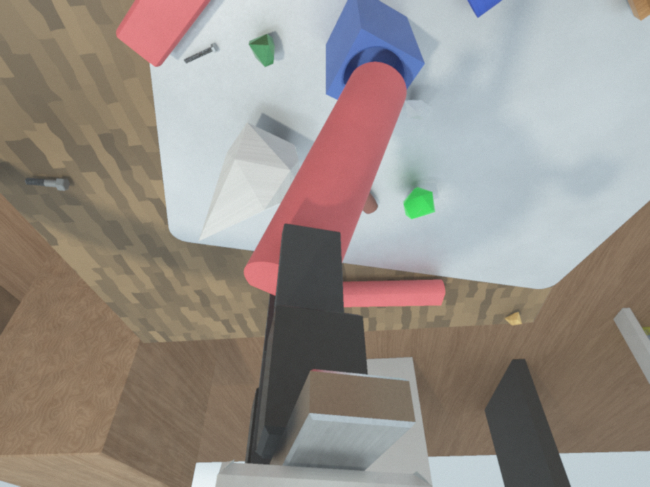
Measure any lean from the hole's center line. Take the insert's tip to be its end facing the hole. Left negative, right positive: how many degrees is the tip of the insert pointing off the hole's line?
20.5°

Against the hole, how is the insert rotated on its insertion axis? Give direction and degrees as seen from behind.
Anticlockwise 14.0°

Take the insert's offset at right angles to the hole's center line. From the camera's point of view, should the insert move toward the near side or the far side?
Toward the far side.
